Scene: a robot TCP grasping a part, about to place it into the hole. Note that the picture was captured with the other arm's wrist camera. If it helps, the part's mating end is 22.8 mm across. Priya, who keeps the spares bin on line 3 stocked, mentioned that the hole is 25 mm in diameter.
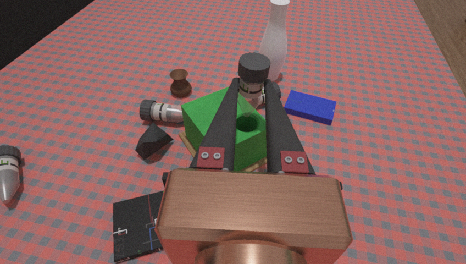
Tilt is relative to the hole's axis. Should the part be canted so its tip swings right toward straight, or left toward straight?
Right
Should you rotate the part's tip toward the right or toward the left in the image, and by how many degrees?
Toward the right, 3°
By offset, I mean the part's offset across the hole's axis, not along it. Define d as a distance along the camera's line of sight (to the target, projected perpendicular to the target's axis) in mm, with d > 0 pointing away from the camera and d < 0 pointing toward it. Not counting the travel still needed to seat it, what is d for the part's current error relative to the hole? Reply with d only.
5
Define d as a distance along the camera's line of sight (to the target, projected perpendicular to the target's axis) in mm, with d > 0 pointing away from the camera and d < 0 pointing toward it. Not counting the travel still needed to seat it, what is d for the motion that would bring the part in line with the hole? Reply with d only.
-5
